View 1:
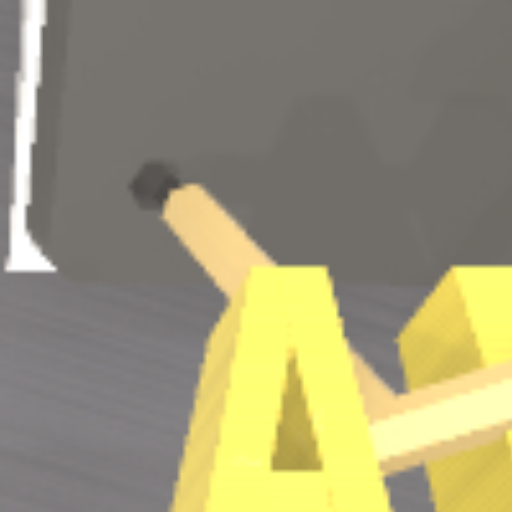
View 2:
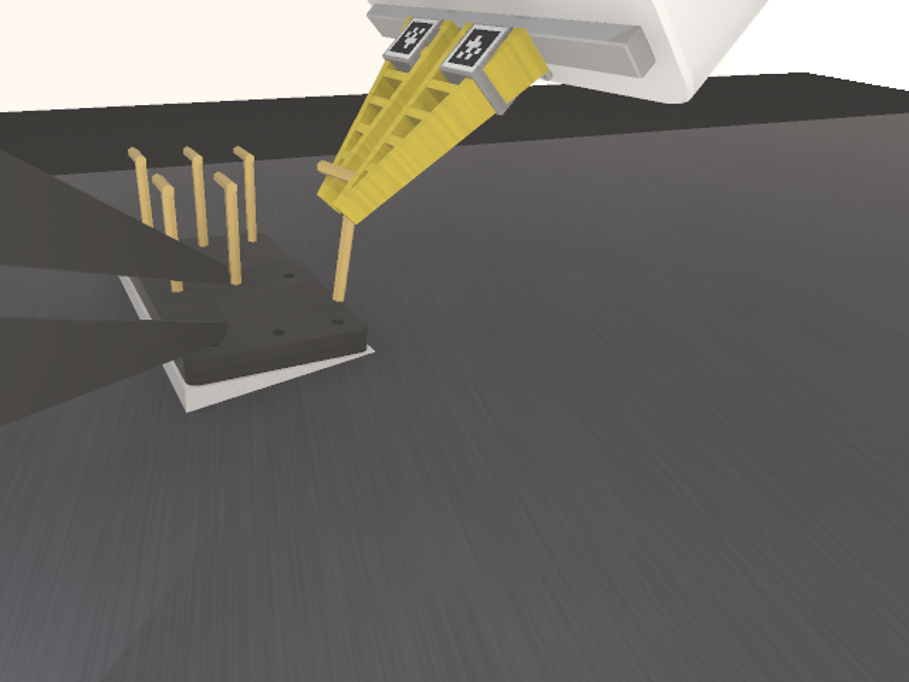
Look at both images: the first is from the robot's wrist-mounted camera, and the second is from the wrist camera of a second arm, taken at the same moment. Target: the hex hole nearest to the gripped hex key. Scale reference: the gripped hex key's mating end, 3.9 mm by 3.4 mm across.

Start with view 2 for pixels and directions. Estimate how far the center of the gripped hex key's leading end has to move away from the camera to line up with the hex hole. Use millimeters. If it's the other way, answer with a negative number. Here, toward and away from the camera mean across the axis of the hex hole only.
0.2
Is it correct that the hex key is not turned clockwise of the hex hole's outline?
Yes
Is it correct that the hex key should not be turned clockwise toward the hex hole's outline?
No
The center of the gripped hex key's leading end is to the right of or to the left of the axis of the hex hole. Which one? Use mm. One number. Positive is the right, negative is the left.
0.0
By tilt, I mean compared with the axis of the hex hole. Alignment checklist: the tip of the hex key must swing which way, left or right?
right
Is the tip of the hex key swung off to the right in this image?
No.
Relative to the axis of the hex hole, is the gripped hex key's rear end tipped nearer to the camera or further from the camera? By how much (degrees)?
1° further
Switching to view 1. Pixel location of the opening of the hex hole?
(158, 186)
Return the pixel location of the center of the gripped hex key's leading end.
(187, 206)
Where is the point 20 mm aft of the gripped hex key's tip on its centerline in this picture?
(274, 307)
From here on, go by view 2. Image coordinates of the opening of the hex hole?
(337, 321)
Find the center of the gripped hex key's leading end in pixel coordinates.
(338, 300)
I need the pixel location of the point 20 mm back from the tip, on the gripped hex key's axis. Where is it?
(346, 239)
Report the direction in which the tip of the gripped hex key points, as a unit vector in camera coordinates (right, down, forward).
[-0.20, 0.89, 0.41]
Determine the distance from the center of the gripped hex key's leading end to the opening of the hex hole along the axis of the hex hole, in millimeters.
7.8
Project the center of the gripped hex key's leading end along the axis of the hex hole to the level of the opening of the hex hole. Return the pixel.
(337, 322)
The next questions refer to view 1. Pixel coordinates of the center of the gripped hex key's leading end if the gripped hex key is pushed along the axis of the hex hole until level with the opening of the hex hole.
(155, 184)
